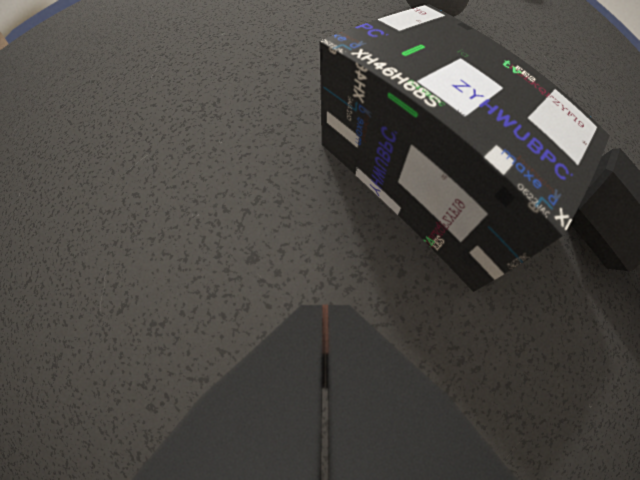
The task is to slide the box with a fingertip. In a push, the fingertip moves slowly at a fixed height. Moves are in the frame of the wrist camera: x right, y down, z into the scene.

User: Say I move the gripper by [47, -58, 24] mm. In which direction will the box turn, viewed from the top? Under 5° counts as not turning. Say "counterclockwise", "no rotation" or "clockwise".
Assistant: no rotation

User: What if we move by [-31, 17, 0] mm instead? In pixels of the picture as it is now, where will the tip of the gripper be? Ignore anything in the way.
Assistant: [230, 366]

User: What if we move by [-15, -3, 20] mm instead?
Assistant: [284, 300]

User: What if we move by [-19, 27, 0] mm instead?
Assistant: [266, 395]

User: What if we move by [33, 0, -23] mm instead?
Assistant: [458, 339]

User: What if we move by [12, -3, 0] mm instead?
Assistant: [365, 311]

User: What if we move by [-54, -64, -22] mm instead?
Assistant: [133, 102]

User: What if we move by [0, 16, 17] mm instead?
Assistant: [324, 350]

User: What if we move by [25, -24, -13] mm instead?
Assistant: [420, 243]
